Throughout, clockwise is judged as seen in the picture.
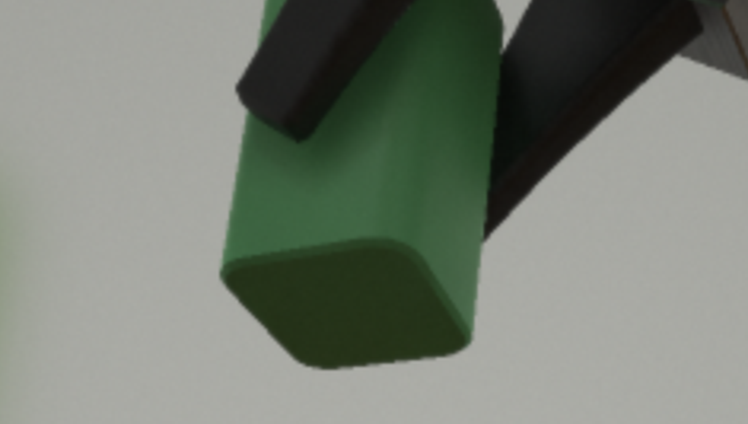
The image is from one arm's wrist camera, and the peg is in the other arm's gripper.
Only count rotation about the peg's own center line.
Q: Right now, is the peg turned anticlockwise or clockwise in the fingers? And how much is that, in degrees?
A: clockwise, 9 deg

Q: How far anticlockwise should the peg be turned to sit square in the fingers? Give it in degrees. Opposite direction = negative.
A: 9
